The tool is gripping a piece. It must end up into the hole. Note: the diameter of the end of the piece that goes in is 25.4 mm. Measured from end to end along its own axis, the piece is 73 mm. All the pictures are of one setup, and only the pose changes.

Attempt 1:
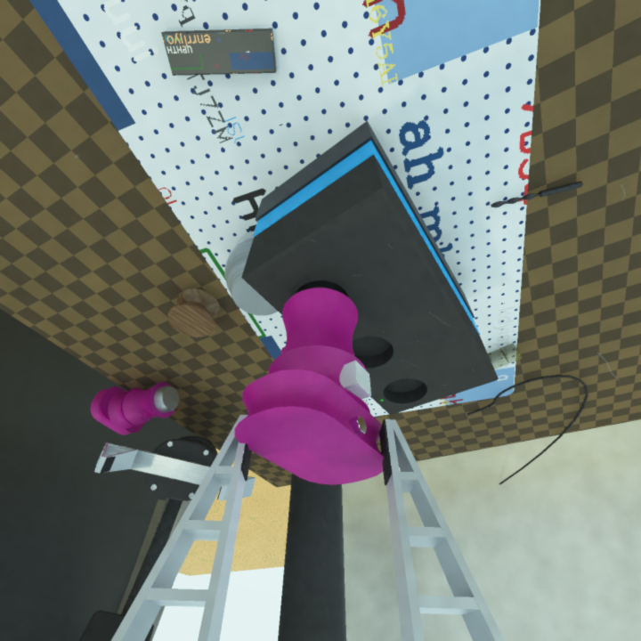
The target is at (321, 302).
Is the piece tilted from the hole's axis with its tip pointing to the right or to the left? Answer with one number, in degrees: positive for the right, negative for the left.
0

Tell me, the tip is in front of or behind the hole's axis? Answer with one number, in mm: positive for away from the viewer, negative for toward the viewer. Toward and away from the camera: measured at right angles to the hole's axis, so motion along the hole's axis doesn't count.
0.4

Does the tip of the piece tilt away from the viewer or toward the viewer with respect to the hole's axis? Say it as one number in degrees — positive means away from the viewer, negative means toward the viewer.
0
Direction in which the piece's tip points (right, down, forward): [0.02, -0.69, 0.73]

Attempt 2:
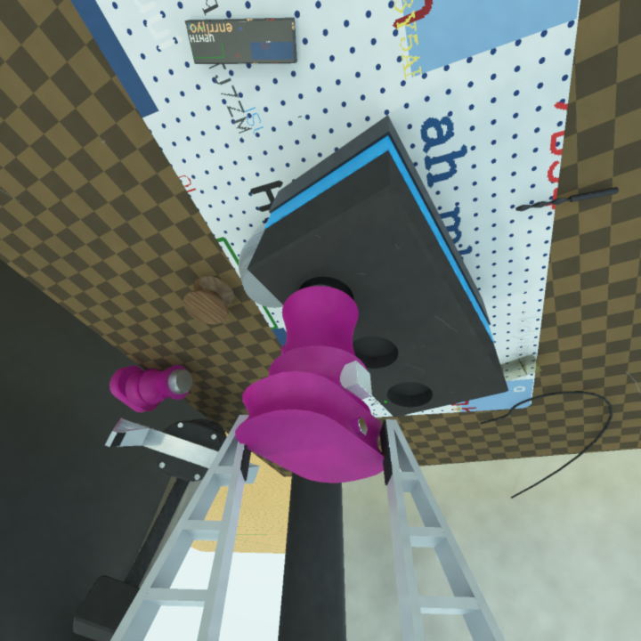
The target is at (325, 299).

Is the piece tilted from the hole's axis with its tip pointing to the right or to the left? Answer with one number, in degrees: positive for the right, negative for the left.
-6

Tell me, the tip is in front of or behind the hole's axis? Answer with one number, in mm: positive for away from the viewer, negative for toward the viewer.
1.3
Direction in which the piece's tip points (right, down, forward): [0.02, -0.70, 0.71]

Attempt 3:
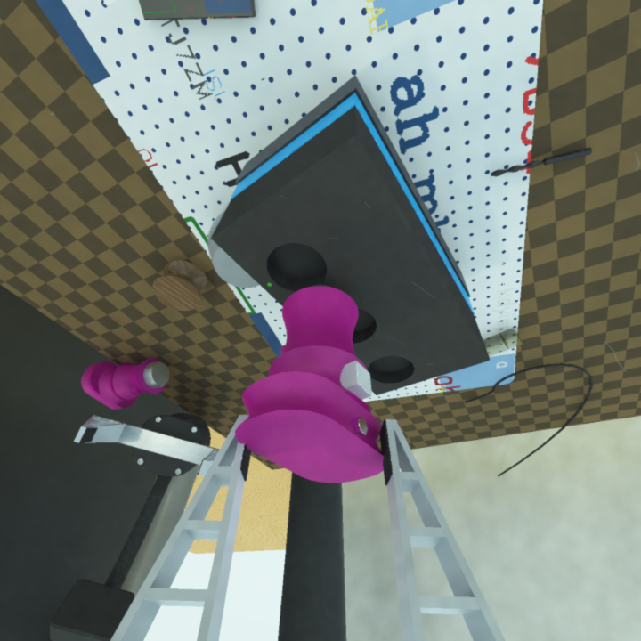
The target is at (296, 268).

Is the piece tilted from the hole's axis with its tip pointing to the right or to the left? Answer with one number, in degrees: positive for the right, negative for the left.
-2

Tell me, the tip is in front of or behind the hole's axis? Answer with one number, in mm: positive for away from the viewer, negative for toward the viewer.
15.3

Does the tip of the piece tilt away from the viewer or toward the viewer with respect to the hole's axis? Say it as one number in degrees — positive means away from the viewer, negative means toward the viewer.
0
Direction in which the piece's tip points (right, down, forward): [0.02, -0.70, 0.71]

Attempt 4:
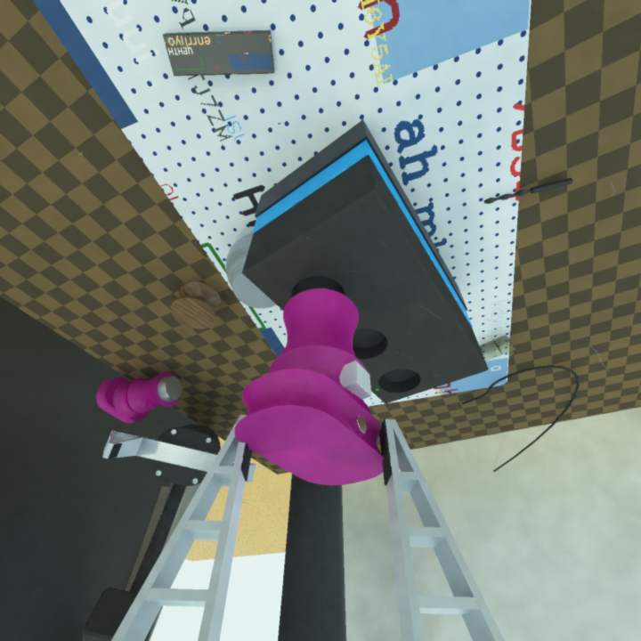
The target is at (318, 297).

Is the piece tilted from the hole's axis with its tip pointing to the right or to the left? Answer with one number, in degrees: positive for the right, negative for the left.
1

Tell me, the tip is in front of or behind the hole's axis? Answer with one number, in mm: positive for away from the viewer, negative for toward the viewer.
-2.4

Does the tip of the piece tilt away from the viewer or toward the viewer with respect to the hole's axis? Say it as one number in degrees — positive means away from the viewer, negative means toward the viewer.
2
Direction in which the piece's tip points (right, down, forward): [0.03, -0.68, 0.74]

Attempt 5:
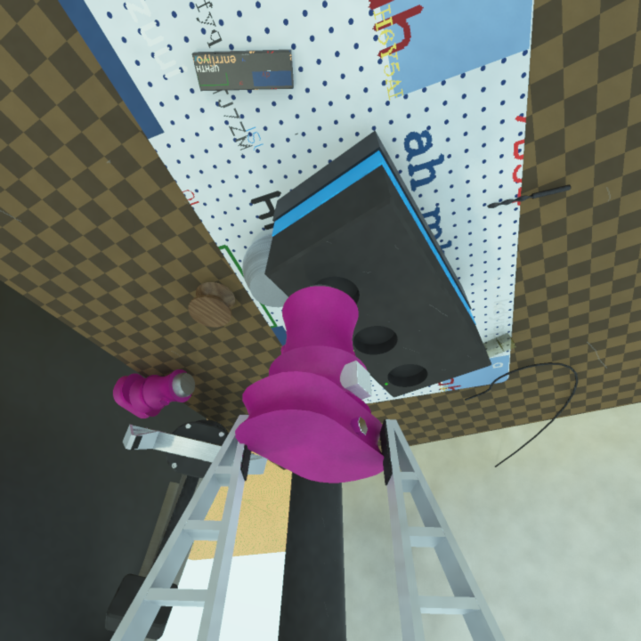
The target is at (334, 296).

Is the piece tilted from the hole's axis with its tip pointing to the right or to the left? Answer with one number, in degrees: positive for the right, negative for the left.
0

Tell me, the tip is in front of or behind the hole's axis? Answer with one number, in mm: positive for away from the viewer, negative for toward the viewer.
-13.4

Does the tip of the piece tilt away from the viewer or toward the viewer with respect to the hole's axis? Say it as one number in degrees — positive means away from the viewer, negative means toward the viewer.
0
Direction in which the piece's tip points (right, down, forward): [0.02, -0.70, 0.71]
